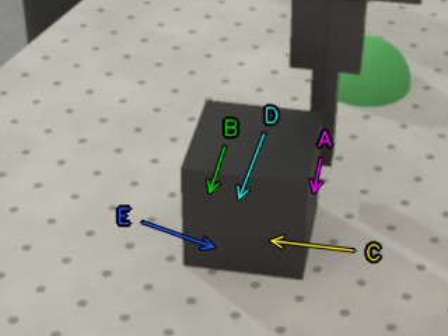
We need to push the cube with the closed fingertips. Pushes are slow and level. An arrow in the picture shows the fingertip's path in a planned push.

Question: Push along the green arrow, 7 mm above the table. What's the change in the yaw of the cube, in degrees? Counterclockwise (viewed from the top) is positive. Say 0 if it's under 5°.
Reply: 10
